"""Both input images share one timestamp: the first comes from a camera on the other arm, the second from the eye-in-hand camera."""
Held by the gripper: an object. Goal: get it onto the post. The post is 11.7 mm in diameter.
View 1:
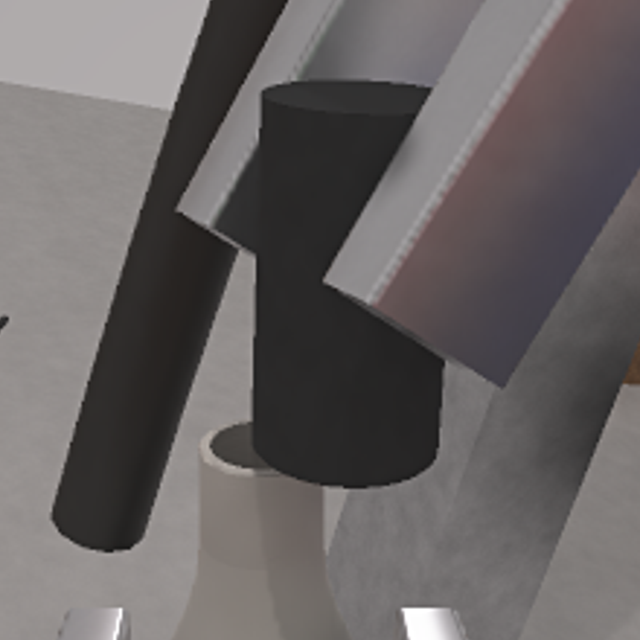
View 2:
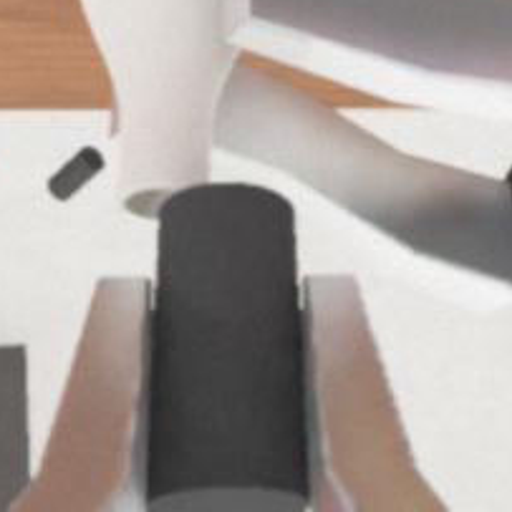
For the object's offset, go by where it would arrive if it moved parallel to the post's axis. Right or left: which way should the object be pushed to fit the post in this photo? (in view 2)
It should be pushed to the left.
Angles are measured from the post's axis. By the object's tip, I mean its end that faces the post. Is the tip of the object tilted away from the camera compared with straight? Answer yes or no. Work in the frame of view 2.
yes
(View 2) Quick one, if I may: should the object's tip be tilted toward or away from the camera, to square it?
Toward
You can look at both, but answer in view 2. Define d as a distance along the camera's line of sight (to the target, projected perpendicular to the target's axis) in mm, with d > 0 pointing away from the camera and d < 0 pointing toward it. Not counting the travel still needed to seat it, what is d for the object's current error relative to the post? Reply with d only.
-3.8
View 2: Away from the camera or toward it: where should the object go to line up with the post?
Away from it
